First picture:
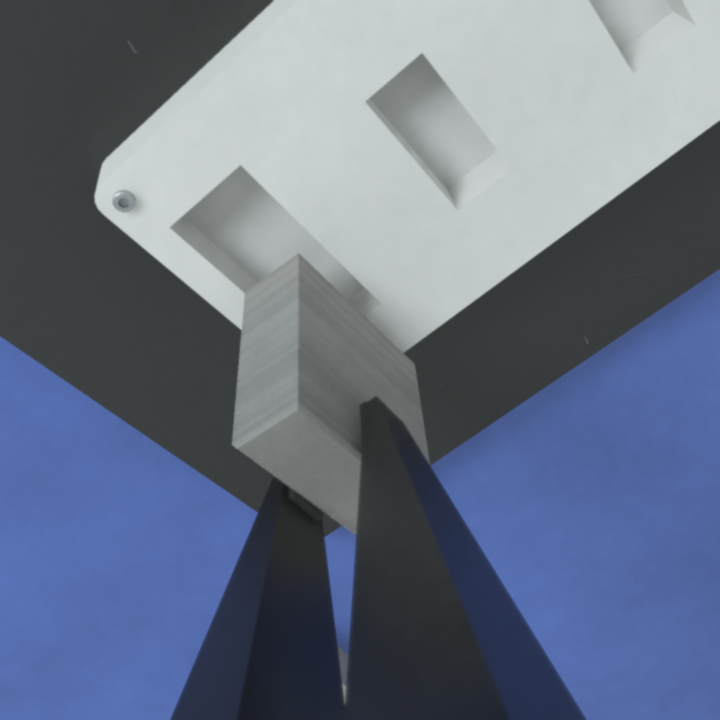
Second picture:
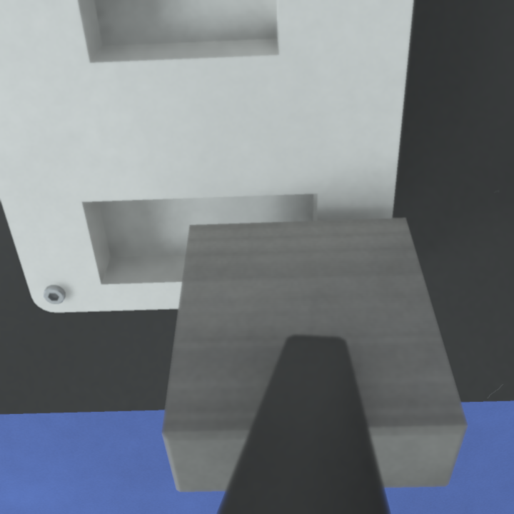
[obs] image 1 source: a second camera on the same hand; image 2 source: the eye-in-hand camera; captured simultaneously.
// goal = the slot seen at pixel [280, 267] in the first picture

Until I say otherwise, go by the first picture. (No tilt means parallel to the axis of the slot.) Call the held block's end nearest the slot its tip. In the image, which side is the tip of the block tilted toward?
Right
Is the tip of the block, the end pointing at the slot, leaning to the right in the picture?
Yes
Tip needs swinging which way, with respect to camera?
Away from the camera.
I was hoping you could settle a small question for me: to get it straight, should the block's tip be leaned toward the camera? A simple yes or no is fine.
No
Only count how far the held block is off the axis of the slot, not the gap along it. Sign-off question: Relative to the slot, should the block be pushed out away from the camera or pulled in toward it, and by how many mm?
In toward the camera, 16.8 mm
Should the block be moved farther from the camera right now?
No
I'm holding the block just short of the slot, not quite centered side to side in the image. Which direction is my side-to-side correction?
Leftward.
